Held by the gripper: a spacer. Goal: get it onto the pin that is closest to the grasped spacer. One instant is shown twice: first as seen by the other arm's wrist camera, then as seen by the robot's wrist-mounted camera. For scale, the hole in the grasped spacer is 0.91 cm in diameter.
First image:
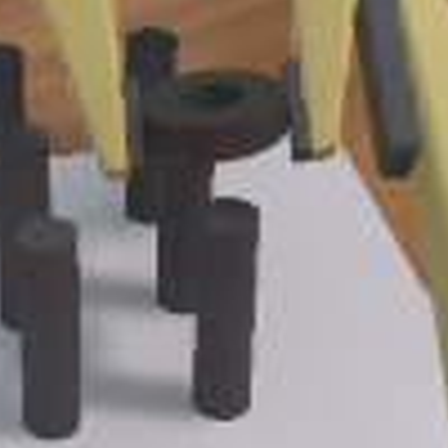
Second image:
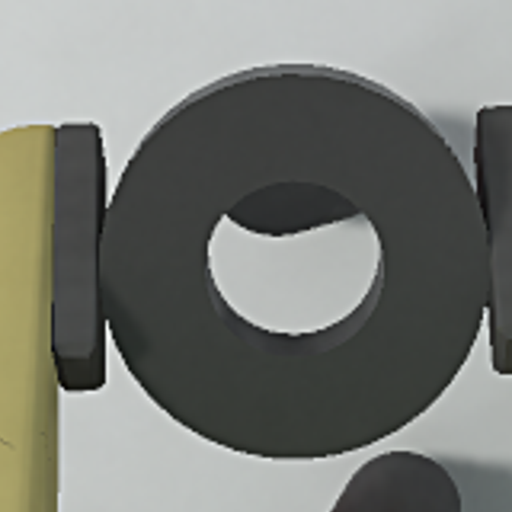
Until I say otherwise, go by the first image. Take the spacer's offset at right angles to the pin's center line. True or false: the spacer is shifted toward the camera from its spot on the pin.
False

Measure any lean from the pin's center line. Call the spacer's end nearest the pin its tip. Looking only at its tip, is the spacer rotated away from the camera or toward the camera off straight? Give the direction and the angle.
Toward the camera, 8°

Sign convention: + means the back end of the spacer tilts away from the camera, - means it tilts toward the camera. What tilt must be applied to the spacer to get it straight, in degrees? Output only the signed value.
-8

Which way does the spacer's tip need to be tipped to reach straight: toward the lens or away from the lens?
Away from the lens, by 8°.

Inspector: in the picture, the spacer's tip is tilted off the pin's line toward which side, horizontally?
Right

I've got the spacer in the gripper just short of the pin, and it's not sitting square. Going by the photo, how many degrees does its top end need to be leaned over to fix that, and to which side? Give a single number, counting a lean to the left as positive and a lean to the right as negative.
-7°

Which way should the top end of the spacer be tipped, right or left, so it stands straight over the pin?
It should be tipped right.

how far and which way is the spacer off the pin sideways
2.3 mm left

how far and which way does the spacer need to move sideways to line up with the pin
2.3 mm right

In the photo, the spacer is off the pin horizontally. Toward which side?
The left side
